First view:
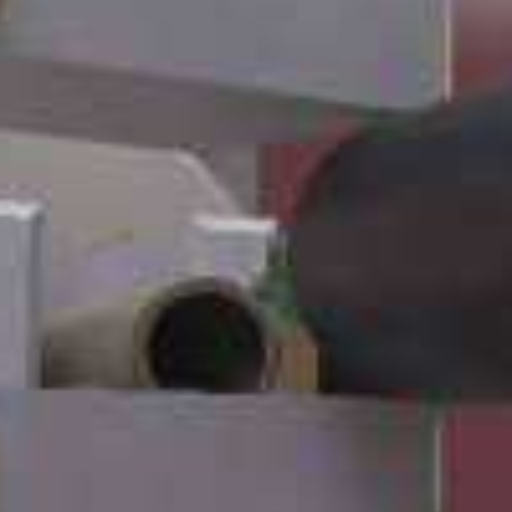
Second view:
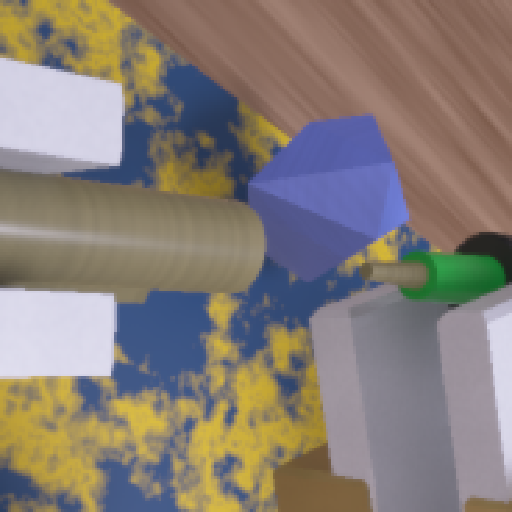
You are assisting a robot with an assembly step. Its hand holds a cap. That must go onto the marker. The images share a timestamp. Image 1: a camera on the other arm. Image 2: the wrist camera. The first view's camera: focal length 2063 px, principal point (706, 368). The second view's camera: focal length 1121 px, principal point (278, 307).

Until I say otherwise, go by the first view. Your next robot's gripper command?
Shift the cap 3.7 mm toward the top of the picture and 0.9 mm nearer to the camera. Then slide it straight on.

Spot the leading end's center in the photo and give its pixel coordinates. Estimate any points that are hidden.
(207, 351)

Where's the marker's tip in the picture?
(268, 285)

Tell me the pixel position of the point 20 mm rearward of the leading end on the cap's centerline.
(137, 362)

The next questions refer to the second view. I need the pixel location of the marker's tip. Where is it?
(365, 270)

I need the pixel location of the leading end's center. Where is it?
(234, 247)

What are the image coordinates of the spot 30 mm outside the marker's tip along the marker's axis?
(181, 253)

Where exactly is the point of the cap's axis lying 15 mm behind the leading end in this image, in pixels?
(127, 237)

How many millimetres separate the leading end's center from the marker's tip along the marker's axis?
19.0 mm

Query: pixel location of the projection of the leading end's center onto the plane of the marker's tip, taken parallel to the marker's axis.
(344, 259)

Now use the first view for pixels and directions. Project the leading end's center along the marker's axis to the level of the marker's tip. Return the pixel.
(291, 345)

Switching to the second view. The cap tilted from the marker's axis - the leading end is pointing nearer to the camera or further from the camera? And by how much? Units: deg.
1° nearer
